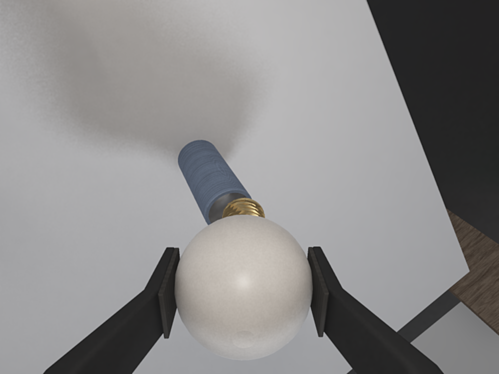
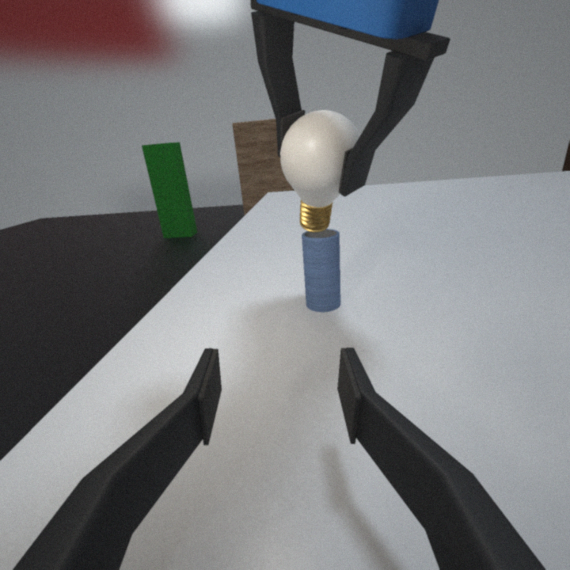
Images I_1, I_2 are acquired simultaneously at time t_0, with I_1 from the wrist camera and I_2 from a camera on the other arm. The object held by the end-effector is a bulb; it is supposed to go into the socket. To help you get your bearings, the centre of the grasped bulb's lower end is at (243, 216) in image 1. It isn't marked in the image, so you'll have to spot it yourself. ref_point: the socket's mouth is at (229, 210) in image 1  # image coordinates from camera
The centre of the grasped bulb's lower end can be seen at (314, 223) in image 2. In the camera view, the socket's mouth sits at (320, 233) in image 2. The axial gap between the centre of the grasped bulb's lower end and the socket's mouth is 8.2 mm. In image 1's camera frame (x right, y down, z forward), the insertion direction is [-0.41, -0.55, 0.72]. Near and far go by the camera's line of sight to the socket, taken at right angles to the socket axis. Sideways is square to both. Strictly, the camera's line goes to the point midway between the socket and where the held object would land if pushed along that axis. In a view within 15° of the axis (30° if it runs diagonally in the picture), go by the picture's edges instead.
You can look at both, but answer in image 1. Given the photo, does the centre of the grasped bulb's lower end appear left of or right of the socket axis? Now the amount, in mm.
Right, 6 mm
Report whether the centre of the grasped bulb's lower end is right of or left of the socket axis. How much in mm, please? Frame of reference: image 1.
Right, 6 mm
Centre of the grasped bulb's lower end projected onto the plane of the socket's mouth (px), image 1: (238, 207)
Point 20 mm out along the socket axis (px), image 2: (319, 209)
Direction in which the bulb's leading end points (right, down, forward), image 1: [-0.02, -0.39, 0.92]
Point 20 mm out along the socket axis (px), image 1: (242, 232)
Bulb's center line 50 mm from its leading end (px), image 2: (320, 168)
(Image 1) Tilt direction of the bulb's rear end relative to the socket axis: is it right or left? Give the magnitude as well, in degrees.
Left, 15 degrees
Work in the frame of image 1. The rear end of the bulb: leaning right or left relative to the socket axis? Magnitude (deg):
Left, 15 degrees
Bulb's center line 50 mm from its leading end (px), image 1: (243, 268)
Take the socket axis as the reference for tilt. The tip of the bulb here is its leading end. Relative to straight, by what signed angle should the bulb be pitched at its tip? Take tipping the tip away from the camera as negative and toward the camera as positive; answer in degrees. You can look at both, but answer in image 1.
+23°
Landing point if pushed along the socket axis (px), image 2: (314, 232)
